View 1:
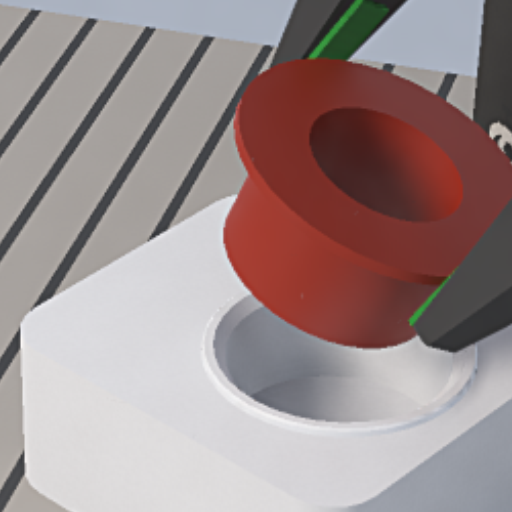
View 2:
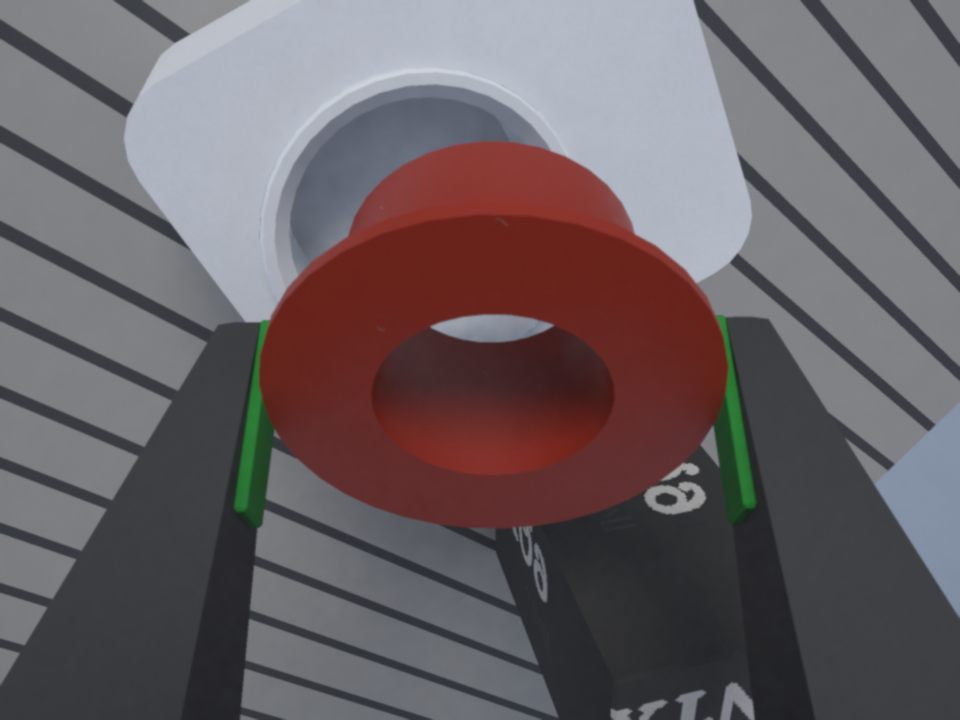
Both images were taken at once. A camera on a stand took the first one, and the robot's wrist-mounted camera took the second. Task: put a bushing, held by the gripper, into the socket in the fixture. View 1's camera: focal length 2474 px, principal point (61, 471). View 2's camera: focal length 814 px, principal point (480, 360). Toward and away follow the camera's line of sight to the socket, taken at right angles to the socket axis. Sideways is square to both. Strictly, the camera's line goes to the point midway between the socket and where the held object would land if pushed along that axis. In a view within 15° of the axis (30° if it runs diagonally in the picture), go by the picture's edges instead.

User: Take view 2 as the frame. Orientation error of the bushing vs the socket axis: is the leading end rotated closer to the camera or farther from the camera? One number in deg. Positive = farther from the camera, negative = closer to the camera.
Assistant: -8.6

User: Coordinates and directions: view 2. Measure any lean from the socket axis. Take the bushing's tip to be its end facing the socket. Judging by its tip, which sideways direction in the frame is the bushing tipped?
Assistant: Right

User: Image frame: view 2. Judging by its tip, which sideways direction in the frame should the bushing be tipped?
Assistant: Left

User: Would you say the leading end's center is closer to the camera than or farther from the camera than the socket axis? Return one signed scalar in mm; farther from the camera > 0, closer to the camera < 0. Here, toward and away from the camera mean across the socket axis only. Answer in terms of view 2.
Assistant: 2.9

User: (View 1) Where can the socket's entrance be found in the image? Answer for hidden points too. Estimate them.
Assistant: (339, 346)

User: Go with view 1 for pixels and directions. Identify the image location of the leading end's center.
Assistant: (328, 266)

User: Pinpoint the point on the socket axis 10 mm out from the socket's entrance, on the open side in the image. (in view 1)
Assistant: (342, 296)

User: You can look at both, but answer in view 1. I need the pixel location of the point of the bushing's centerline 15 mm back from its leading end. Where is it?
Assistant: (366, 199)

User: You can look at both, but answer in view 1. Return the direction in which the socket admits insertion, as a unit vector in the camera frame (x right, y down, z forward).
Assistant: [0.02, 0.78, 0.62]

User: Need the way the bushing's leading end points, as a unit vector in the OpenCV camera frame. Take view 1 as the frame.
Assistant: [-0.33, 0.65, 0.68]

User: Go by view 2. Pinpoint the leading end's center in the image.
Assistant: (491, 269)

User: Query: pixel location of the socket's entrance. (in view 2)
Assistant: (428, 238)

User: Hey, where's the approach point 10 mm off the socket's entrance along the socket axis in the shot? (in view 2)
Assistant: (442, 266)

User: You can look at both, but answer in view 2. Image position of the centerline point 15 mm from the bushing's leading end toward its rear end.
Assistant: (492, 352)

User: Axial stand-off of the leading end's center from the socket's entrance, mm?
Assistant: 12.1 mm

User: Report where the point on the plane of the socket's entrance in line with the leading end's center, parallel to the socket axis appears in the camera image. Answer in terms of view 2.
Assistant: (469, 236)

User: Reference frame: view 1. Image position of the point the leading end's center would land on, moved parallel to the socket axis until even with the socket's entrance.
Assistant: (325, 326)
